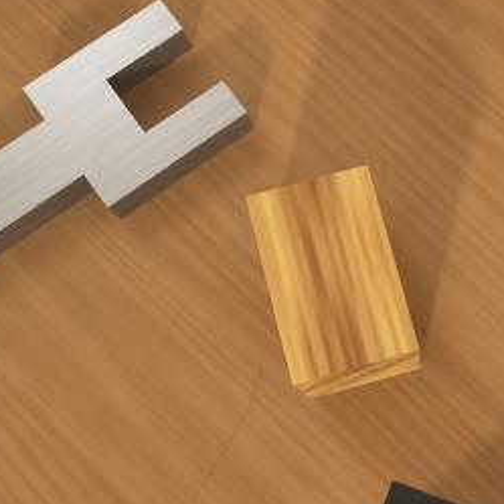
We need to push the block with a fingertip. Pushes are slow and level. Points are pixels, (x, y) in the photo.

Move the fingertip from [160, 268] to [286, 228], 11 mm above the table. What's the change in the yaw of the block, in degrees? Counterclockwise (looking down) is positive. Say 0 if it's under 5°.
-21
